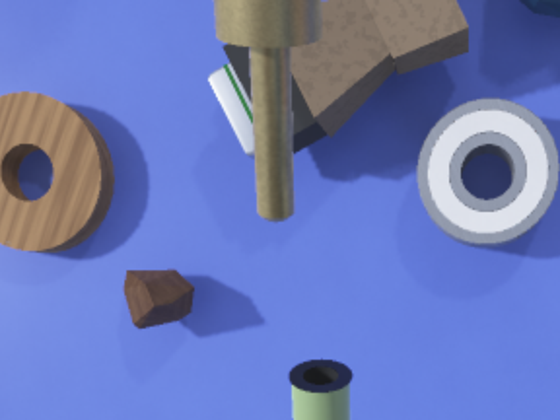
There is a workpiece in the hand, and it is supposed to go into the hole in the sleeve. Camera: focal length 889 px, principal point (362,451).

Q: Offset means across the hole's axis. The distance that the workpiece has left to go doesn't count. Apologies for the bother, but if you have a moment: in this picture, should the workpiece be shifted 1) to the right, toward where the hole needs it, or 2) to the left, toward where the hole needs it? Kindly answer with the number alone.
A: 1
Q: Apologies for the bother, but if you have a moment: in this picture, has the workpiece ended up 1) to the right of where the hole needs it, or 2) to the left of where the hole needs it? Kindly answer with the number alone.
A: 2
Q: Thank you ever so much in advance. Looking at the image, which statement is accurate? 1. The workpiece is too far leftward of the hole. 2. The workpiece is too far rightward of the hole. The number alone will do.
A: 1
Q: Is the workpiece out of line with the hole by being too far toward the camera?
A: Yes
